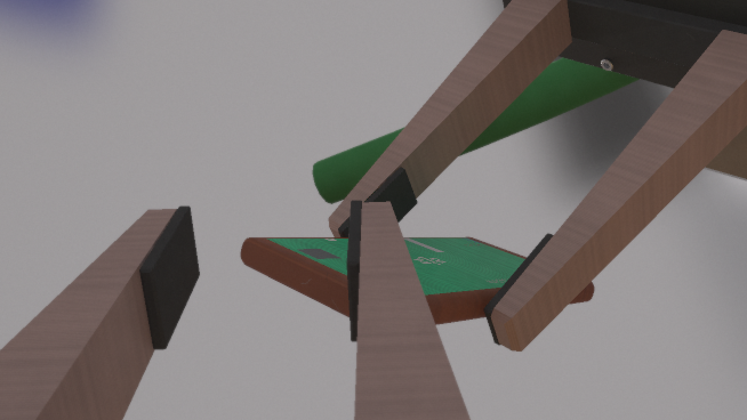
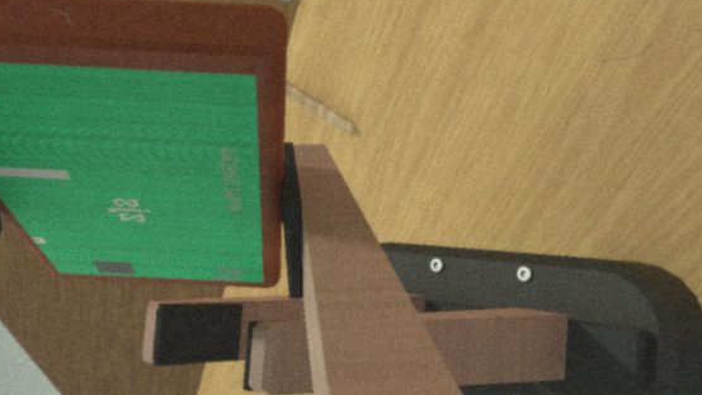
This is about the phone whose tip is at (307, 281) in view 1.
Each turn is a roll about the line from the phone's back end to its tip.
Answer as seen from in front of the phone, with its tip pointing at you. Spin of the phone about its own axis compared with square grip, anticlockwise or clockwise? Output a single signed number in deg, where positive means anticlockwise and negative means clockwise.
+5

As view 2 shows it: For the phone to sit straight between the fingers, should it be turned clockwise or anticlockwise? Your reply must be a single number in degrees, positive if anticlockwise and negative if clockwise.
+5
